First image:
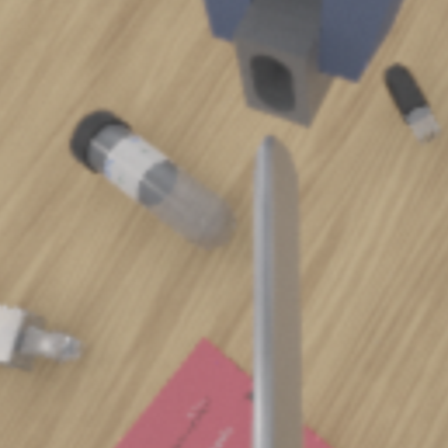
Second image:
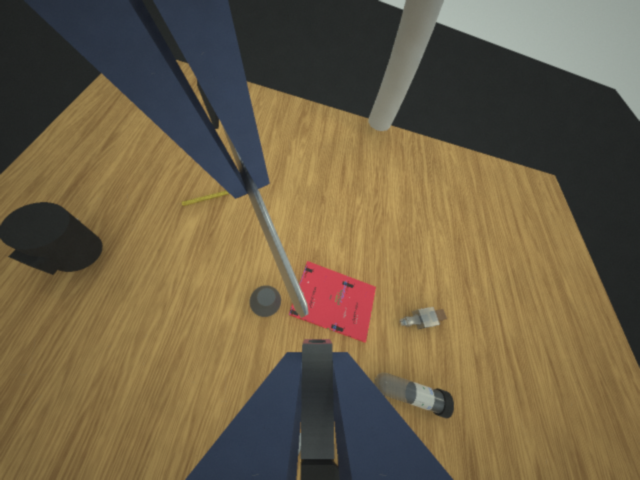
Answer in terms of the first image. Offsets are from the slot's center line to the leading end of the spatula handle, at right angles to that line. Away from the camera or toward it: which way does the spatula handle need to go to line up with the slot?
away
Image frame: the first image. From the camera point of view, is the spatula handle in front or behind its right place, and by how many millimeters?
In front, 2 mm
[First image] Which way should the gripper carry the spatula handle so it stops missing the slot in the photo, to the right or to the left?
It should carry it to the left.
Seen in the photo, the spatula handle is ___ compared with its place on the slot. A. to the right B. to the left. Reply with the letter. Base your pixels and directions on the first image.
A
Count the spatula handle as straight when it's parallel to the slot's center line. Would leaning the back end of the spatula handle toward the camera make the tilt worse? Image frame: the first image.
Yes
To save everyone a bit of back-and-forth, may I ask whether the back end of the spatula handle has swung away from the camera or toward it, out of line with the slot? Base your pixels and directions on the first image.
Toward
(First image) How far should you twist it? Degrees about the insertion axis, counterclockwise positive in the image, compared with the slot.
-24
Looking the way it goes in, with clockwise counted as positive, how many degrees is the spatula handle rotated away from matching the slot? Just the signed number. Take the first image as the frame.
-24
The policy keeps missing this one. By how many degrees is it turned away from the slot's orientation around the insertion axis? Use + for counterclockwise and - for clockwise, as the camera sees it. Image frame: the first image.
24°
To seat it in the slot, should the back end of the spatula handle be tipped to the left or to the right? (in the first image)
left
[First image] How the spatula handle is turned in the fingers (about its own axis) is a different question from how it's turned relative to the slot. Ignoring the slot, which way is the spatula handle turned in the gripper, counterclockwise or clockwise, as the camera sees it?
It's turned counterclockwise in the gripper.
